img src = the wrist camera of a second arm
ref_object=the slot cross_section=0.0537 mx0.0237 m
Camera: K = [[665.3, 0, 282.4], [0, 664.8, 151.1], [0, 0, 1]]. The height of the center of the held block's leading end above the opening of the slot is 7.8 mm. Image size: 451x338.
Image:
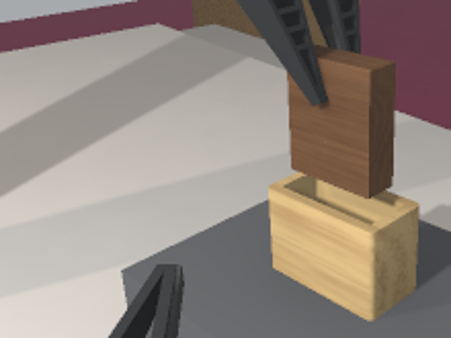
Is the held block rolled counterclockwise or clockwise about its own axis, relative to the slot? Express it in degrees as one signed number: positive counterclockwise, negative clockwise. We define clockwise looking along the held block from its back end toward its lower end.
0

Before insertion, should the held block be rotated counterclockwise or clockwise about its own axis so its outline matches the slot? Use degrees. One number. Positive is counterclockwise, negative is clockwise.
0

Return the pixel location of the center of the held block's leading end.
[340, 177]

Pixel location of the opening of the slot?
[341, 195]

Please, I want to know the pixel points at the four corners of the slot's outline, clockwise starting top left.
[281, 186], [316, 169], [405, 204], [370, 225]

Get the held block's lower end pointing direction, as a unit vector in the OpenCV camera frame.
[0.04, 0.92, 0.40]

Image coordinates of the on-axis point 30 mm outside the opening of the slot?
[340, 134]

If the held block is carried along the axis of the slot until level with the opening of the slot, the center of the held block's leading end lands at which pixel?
[340, 192]
